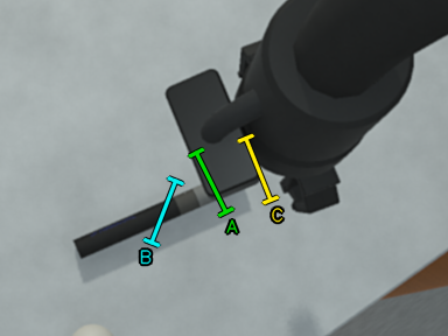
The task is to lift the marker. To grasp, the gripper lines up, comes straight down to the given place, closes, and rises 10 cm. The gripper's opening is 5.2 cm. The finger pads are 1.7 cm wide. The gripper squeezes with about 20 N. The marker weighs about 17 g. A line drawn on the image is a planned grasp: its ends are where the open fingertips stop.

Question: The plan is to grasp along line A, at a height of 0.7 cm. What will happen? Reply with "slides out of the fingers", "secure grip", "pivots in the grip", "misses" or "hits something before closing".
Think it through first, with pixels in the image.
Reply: Open fingertips: (196, 152) and (225, 212)
Way in: clear.
The fingers overlap it by 0.9 cm from their tips.
Width at the pads: 1.6 cm
Once gripped, the pads press on it head-on.
Weight: about 17 g
Center of mass: (160, 213), 4.6 cm horizontally from the middle of where it's gripped
The pads can hold that.
Answer: secure grip
